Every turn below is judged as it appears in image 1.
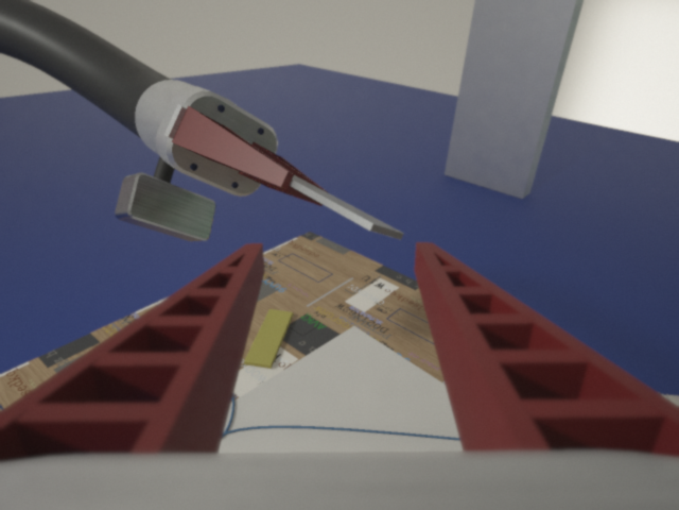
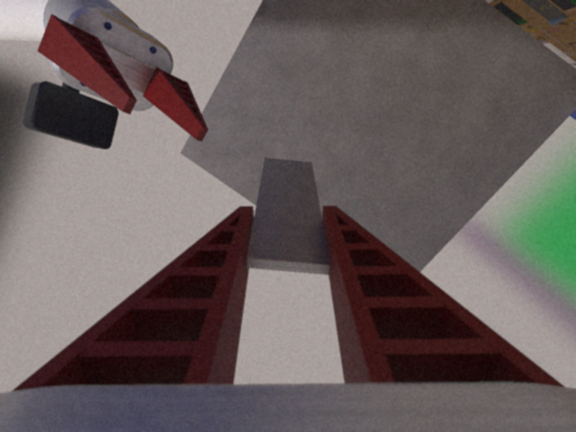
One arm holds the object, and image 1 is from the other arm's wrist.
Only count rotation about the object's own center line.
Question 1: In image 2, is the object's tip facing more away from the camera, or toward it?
away
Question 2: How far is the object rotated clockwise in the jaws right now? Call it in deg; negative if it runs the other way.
-6.1
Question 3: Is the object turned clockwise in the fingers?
no
